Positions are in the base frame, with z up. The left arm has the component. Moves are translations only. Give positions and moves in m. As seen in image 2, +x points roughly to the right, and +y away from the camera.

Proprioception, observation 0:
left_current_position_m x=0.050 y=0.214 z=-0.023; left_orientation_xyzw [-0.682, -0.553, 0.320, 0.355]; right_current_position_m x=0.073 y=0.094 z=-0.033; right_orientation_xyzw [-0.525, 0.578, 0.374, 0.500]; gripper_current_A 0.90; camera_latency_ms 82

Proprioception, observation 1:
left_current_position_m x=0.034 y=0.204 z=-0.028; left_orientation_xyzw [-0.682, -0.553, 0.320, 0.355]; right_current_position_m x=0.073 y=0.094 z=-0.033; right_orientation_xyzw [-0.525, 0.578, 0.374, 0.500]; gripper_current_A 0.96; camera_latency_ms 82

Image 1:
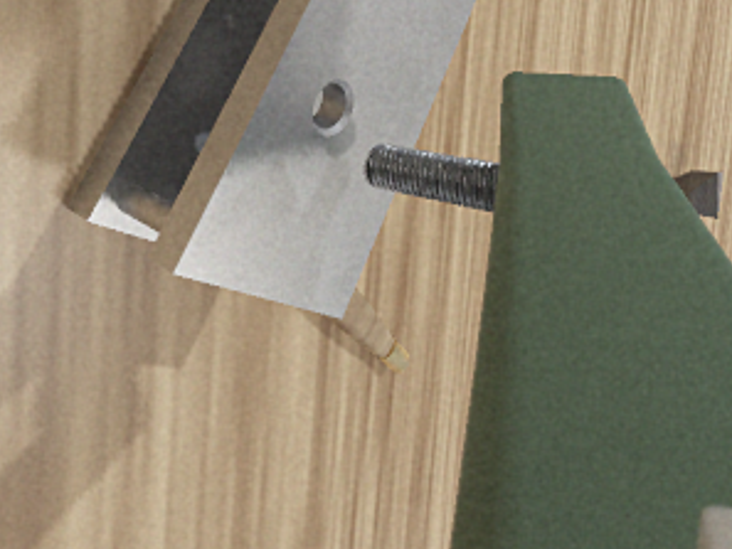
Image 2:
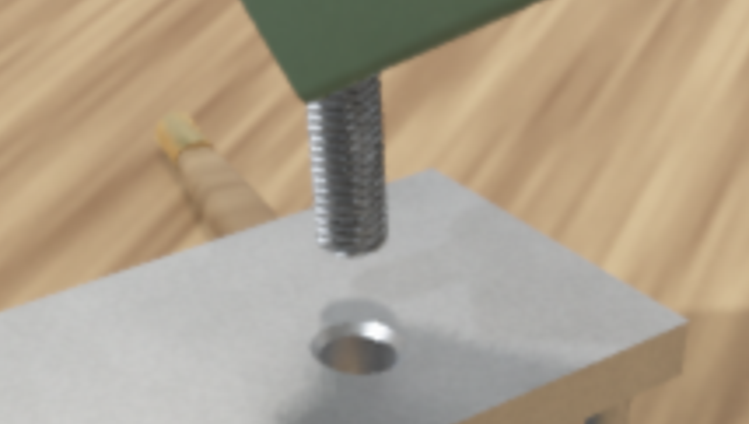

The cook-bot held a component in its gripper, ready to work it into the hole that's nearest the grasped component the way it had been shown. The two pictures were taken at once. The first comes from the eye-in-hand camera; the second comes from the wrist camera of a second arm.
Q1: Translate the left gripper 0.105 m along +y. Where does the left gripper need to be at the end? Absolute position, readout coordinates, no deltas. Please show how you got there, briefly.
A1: Now at x=0.034 y=0.204 z=-0.028
Move by x=0.000 y=0.105 z=0.000
x: 0.034 + 0.000 = 0.034
y: 0.204 + 0.105 = 0.309
z: -0.028 + 0.000 = -0.028
Answer: x=0.034 y=0.309 z=-0.028
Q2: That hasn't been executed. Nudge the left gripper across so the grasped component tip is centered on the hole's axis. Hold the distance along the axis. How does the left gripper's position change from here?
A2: x=0.001 y=-0.011 z=0.000
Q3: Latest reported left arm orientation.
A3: [-0.682, -0.553, 0.320, 0.355]
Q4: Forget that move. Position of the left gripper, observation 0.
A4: x=0.050 y=0.214 z=-0.023
